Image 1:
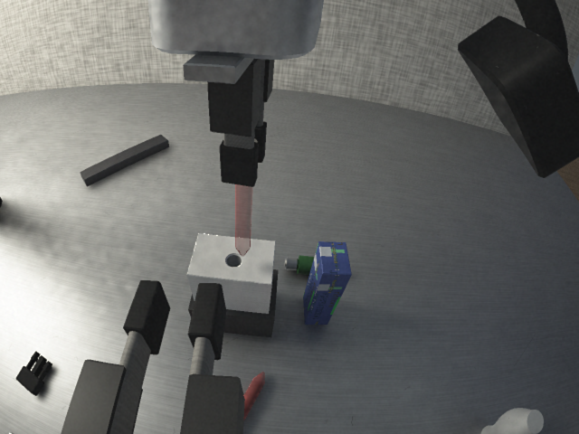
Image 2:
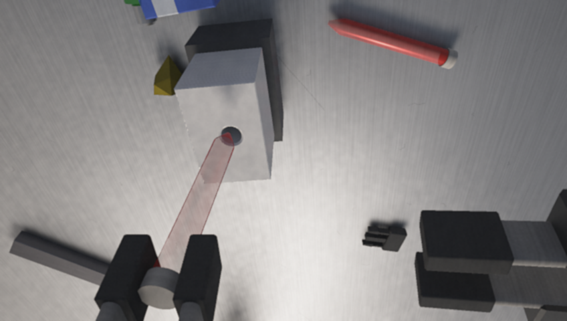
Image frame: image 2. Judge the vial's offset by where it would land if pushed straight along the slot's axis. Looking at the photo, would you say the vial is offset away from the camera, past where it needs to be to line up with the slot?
No
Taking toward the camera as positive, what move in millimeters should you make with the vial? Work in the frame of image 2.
-6.4 mm
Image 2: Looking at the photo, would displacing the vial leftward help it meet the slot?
No
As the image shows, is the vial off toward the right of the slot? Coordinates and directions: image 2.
No
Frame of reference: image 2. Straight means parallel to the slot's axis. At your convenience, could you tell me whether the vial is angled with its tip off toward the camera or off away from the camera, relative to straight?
Toward
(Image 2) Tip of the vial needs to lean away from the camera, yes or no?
Yes
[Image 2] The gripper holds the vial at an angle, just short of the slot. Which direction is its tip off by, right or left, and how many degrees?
Right, 5 degrees
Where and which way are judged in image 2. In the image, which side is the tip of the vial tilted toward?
Right
